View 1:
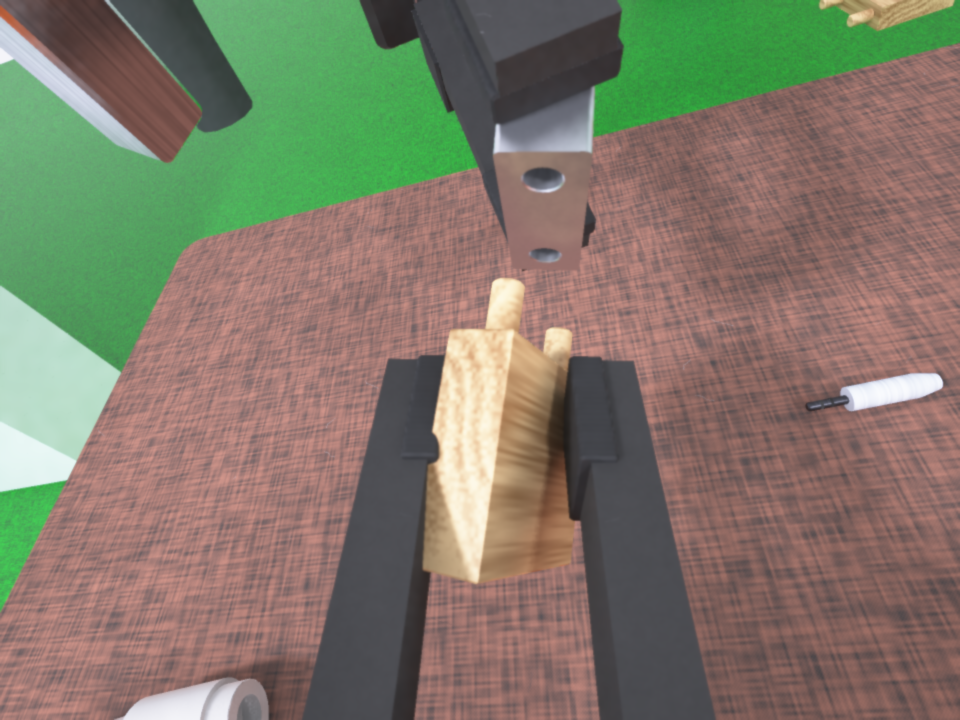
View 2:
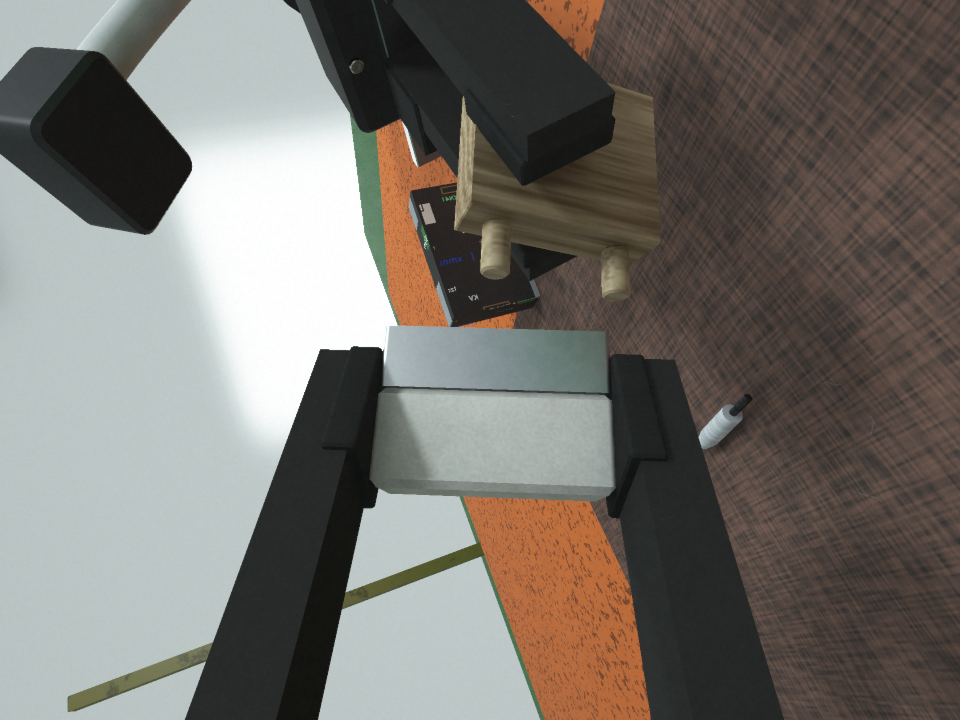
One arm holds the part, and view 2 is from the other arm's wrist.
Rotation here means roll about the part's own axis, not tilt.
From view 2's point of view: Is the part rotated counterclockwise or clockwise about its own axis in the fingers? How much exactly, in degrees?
Clockwise, 24.5 degrees
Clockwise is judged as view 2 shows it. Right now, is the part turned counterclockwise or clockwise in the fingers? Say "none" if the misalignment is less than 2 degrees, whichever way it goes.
Clockwise
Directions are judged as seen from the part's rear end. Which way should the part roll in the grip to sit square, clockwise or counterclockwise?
Clockwise
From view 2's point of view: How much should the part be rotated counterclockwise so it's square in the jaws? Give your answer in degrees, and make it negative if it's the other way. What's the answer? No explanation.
24.5
